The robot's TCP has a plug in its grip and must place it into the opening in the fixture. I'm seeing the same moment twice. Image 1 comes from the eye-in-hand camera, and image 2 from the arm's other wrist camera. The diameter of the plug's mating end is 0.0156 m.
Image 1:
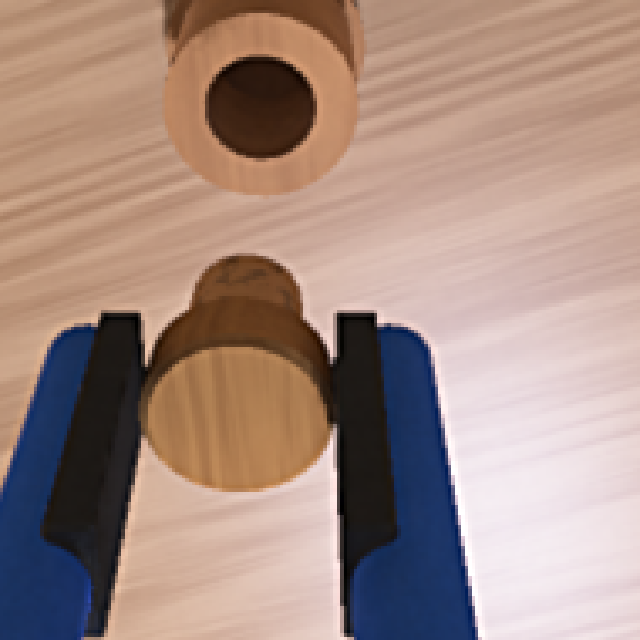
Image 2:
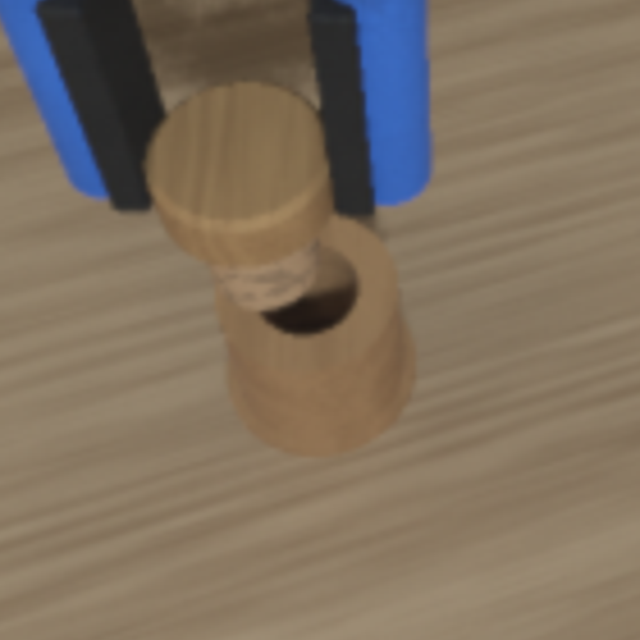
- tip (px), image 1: [247, 301]
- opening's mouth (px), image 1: [260, 108]
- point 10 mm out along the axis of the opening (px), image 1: [258, 135]
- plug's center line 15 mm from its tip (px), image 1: [241, 367]
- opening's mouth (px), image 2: [307, 289]
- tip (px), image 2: [266, 262]
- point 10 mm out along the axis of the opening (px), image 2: [300, 256]
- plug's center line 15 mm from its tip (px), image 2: [250, 199]
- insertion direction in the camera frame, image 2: [-0.02, 0.59, 0.80]
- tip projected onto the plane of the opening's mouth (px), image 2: [292, 370]
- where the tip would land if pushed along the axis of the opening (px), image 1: [256, 194]
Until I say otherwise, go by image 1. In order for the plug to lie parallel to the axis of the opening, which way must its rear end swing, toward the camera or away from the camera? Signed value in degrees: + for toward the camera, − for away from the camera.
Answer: 0.0
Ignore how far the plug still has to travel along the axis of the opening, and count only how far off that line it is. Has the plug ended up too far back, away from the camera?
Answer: Yes
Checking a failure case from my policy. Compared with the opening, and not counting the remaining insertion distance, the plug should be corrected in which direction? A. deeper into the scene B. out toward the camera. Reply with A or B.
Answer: B
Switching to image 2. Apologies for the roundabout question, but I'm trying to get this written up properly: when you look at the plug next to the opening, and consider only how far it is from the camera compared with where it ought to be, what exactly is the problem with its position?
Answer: It's too close to the camera
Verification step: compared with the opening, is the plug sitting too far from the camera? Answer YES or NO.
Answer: NO
